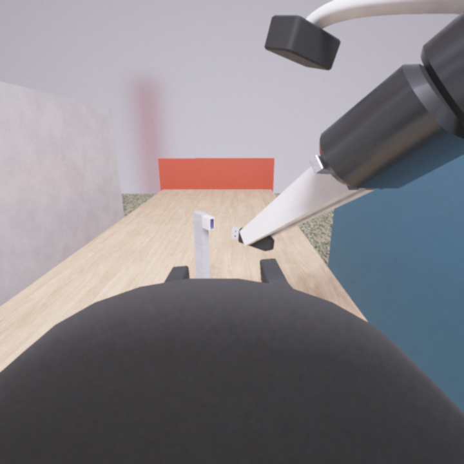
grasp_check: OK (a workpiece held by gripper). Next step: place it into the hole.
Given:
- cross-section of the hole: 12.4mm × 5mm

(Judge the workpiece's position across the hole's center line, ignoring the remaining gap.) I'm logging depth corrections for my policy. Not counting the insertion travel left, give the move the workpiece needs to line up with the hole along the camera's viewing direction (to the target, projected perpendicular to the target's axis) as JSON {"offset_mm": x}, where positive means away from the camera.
{"offset_mm": 4.1}
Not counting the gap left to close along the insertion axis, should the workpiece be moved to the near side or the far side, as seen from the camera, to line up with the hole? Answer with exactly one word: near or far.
far
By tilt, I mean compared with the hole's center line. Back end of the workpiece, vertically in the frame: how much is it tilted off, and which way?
2°, up
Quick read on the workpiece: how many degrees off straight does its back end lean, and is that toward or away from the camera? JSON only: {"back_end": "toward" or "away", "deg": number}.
{"back_end": "away", "deg": 5}
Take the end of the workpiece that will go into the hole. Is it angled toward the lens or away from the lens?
Toward the lens
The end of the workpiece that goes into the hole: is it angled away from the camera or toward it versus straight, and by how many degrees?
Toward the camera, 5°
